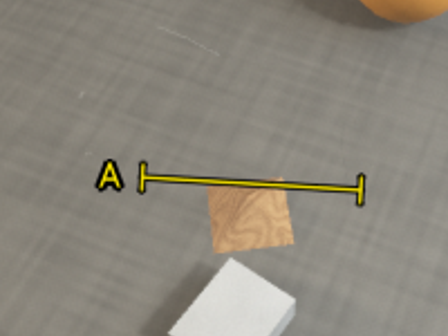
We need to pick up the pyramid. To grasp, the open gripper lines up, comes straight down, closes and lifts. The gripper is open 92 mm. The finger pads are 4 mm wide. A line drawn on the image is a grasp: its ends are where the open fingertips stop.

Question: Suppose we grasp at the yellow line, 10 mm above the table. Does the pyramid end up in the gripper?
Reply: No.
